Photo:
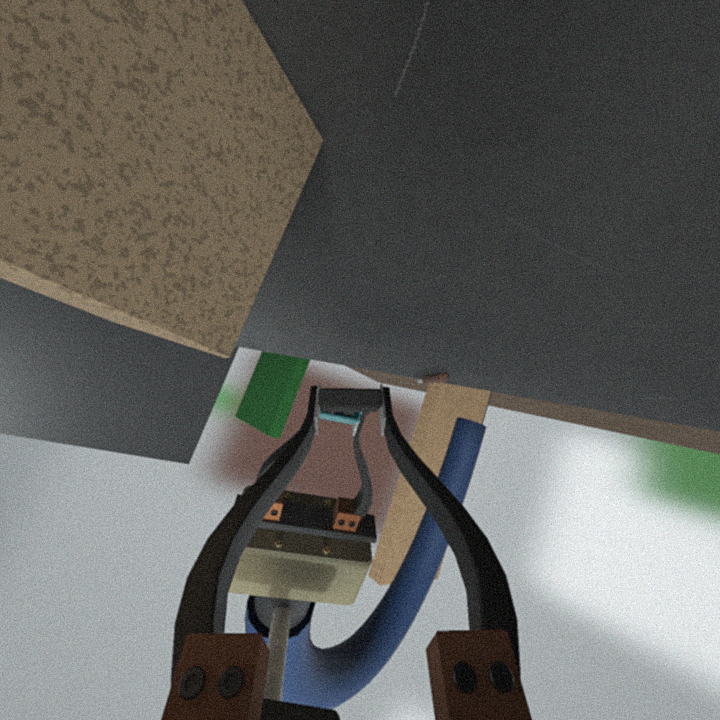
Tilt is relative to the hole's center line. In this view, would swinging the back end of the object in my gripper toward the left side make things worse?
Yes

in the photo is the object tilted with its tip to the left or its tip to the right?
right

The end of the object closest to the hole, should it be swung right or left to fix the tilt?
It should be swung left.

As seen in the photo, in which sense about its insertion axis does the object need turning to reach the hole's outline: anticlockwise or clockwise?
clockwise

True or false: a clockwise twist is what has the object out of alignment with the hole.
False

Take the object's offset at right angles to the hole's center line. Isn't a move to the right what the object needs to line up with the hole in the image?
No

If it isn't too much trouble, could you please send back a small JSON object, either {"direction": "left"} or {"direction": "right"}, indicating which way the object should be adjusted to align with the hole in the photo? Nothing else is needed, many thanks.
{"direction": "left"}

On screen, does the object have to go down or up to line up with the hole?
Up
